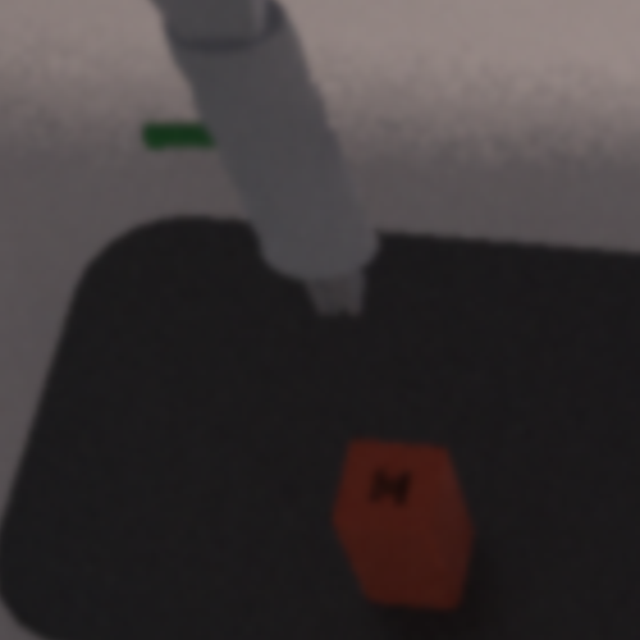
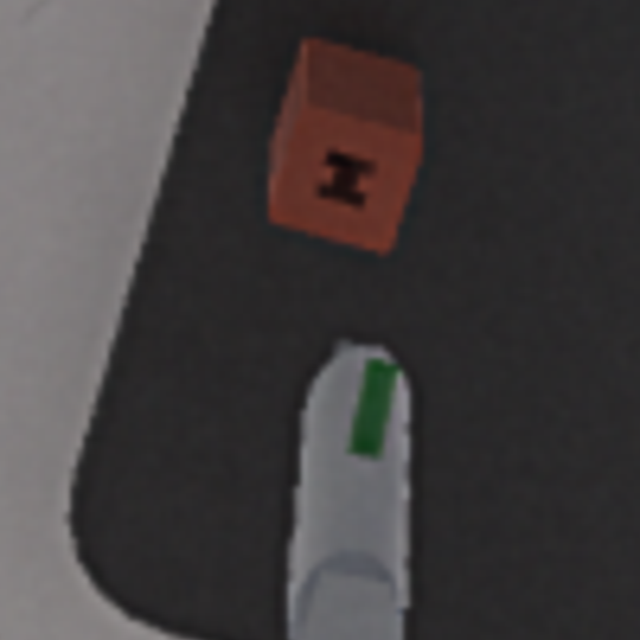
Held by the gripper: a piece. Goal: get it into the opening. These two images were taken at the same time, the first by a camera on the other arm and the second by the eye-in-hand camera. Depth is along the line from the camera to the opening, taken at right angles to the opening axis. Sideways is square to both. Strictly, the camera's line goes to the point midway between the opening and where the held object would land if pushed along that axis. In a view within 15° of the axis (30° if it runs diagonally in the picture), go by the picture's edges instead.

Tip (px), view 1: (345, 304)
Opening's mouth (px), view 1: (390, 486)
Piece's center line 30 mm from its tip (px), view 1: (251, 82)
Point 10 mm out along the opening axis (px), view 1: (370, 435)
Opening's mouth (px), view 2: (345, 179)
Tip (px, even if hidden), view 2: (359, 362)
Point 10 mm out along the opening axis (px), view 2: (345, 226)
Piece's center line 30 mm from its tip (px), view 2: (348, 564)
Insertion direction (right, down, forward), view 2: [0.01, -0.27, 0.96]
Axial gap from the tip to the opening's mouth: 29.9 mm
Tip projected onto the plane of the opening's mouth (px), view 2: (358, 203)
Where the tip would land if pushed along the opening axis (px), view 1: (408, 475)
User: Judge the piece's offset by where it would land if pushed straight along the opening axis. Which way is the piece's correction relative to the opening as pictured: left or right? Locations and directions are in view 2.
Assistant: Left
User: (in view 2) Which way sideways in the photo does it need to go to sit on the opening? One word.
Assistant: left
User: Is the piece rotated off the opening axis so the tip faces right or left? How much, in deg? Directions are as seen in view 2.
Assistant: Right, 1.4°
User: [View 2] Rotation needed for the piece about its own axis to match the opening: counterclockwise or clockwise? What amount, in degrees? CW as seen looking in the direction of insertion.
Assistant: Hard to tell from this view: somewhere between 16.0° clockwise and 17.0° counterclockwise. A closer look or another angle would help.
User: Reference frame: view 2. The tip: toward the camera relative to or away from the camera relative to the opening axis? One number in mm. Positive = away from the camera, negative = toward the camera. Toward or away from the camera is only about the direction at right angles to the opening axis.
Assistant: 1.9
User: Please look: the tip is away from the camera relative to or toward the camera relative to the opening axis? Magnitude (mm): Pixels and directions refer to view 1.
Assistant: Away, 0.5 mm
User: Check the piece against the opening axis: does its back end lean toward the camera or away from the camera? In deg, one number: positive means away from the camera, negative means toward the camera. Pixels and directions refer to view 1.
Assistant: -1.1
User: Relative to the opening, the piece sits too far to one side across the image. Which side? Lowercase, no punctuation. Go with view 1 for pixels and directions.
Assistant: right
